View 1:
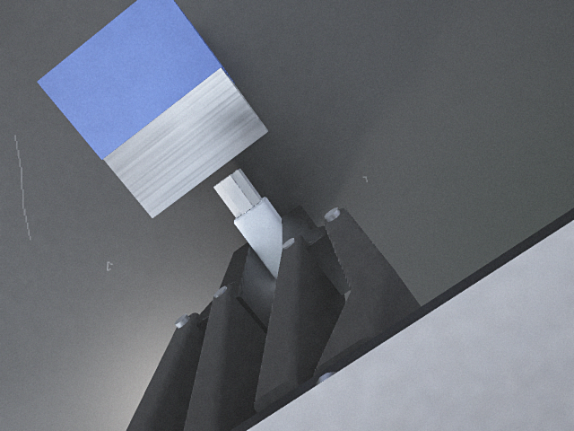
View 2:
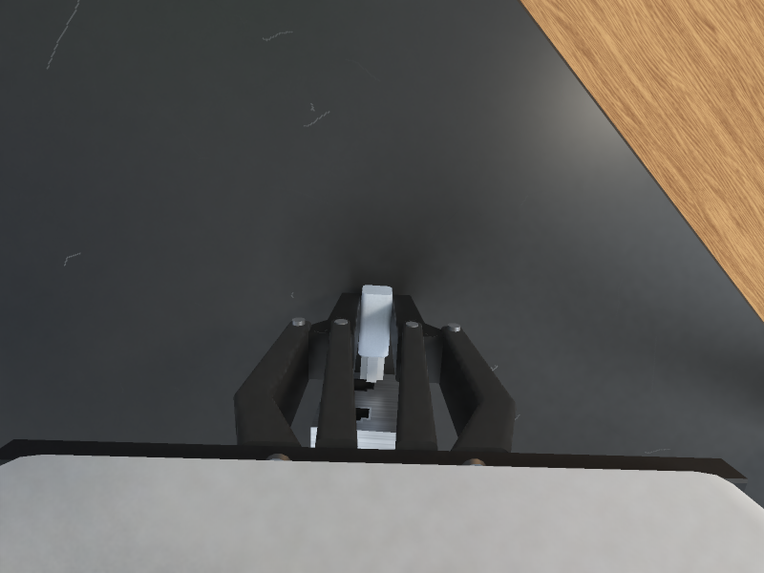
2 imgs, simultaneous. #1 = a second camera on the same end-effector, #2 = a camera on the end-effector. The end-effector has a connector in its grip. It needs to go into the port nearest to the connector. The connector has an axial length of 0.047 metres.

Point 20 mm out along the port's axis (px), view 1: (261, 199)
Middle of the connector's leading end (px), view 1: (226, 177)
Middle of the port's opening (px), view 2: (360, 383)
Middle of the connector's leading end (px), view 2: (371, 376)
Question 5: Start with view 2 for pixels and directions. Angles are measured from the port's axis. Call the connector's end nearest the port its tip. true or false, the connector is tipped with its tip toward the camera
false
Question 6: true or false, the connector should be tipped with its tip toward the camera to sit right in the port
true
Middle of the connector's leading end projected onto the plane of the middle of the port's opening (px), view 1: (218, 166)
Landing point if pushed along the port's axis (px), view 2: (371, 384)
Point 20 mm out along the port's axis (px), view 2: (362, 348)
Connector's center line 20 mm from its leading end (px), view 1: (257, 218)
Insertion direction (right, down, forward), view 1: [-0.59, -0.78, -0.19]
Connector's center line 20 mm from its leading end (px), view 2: (373, 341)
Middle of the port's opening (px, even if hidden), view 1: (230, 158)
